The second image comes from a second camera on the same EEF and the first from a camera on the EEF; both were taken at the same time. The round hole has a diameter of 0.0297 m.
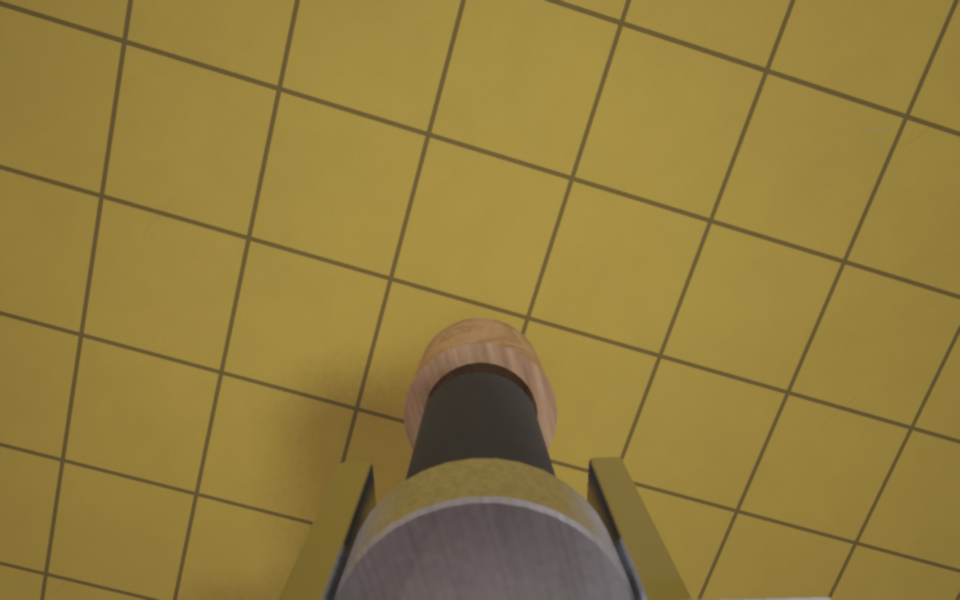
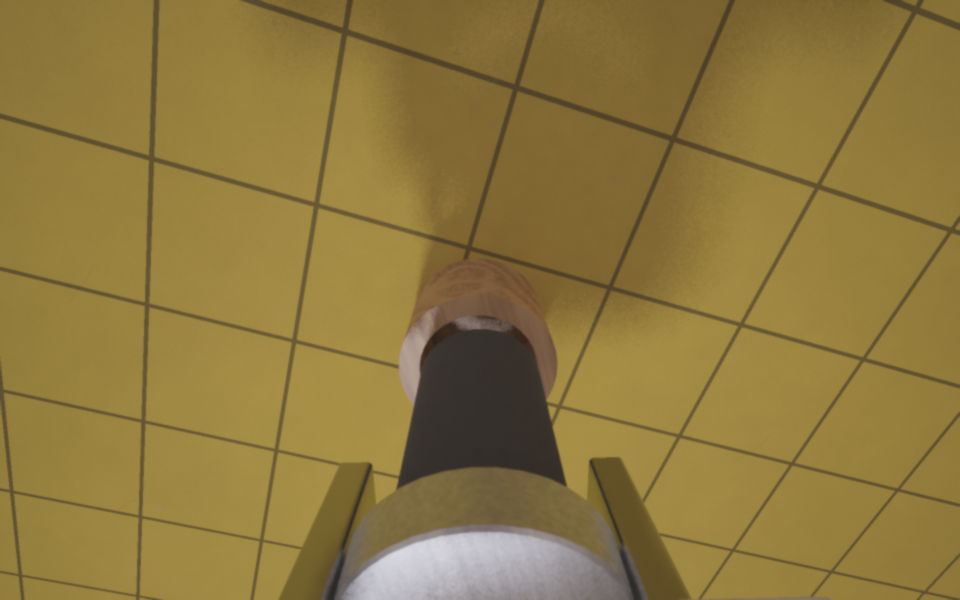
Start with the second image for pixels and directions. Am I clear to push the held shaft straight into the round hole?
Yes. It's lined up and straight, so slide it straight in.
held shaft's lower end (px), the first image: (479, 428)
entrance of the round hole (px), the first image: (480, 417)
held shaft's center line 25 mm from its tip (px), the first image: (480, 485)
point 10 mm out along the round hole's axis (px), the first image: (481, 435)
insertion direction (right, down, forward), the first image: [-0.01, -0.18, 0.98]
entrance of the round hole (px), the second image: (478, 369)
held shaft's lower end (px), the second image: (480, 382)
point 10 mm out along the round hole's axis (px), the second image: (478, 391)
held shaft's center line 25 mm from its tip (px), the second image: (481, 454)
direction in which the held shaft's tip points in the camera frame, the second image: [-0.01, -0.38, 0.93]
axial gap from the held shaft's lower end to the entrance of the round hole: 0.0063 m
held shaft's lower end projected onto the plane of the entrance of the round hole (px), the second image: (479, 369)
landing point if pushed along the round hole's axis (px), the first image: (479, 417)
